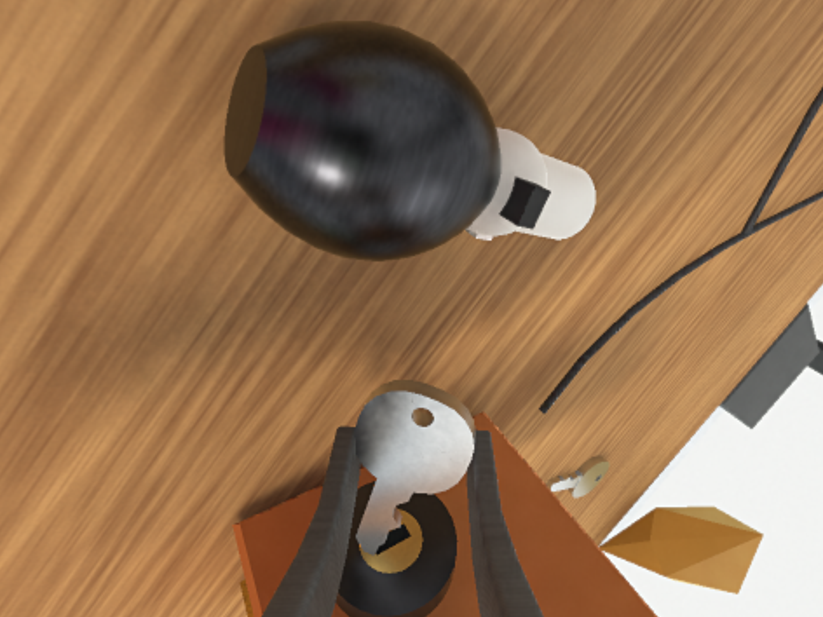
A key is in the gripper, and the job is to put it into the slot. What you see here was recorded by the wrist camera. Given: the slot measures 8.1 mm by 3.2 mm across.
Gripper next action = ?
Tilt the key's tail end 15° left and 7° towards the camera, pivoting on its tip. Turn it 42° counterclockwise, as seen from its tail end. Move the key 4.2 mm right and 2.3 mm away from the camera. Then push it straight in.

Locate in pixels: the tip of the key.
[370, 547]

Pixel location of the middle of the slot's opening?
[391, 539]

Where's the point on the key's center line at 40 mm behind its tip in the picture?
[429, 399]

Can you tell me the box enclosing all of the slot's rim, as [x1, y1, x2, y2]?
[370, 523, 411, 555]

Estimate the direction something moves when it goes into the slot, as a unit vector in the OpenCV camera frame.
[-0.06, 0.86, 0.51]

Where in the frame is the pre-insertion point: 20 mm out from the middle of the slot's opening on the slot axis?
[392, 481]

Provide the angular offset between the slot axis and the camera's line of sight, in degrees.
29°

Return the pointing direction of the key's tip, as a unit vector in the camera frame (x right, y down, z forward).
[-0.30, 0.88, 0.37]

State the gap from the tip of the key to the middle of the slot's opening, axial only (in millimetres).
1.3 mm

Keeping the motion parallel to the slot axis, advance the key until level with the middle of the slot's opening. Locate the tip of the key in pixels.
[370, 551]
